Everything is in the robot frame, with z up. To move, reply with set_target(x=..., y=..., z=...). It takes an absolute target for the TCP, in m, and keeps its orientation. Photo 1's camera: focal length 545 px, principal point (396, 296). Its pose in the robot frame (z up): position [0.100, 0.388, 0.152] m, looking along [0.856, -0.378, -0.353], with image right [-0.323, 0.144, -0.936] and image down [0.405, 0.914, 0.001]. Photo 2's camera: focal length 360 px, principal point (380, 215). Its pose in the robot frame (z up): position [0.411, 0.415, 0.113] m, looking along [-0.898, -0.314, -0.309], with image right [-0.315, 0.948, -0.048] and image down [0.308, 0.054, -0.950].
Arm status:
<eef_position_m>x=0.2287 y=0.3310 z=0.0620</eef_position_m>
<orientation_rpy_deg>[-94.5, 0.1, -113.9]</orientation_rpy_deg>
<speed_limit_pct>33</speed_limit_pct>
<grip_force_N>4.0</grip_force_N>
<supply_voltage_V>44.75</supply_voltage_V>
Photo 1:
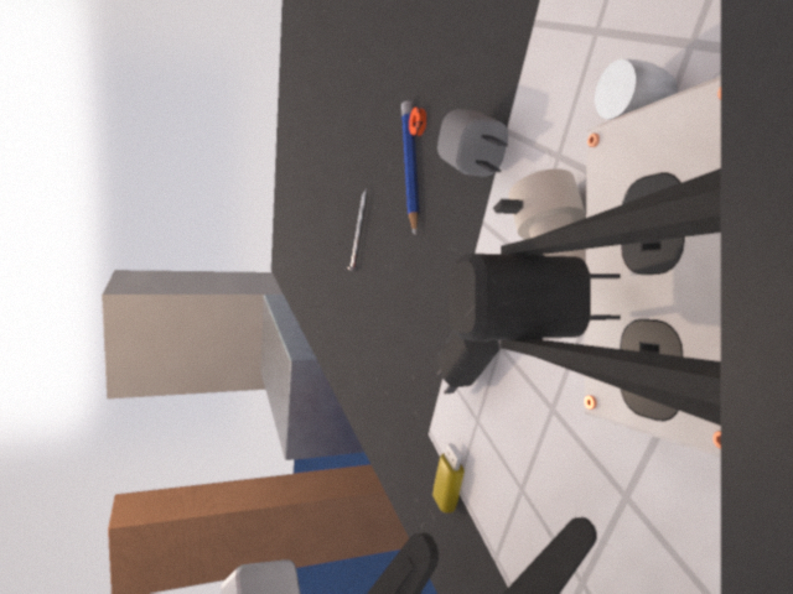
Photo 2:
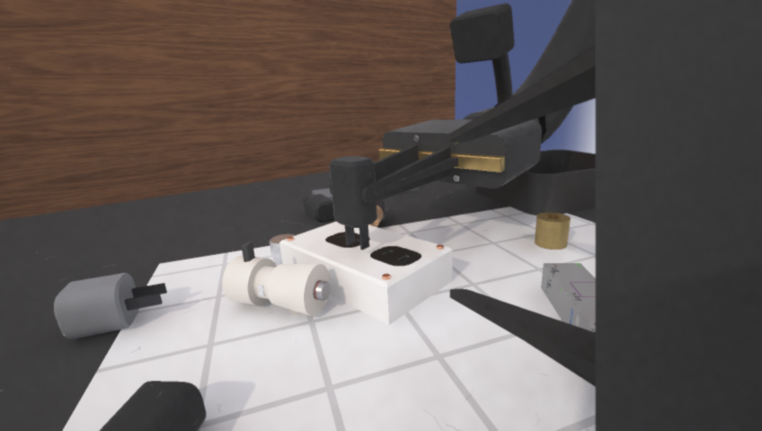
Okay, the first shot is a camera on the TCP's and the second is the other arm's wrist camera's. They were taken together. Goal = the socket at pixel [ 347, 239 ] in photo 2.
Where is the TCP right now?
x=0.2287 y=0.3310 z=0.0620
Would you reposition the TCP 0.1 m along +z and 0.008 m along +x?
set_target(x=0.2367, y=0.3310, z=0.1620)
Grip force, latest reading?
4.0 N
